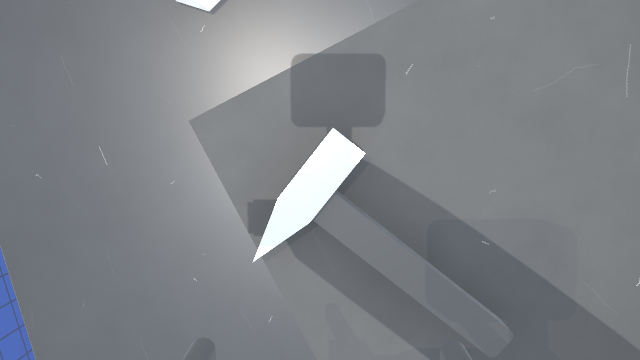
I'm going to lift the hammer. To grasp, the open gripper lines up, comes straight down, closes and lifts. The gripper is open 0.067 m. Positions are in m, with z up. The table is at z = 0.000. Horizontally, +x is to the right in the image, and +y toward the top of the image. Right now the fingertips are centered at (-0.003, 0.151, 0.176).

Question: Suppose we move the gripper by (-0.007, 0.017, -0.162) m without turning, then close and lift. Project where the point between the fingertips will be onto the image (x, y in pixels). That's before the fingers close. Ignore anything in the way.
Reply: (316, 202)

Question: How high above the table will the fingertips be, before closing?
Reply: 0.014 m

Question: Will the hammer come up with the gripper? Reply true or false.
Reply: true

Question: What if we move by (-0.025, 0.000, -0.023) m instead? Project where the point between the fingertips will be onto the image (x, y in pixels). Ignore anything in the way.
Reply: (257, 319)

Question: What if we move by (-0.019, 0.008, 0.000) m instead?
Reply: (263, 330)
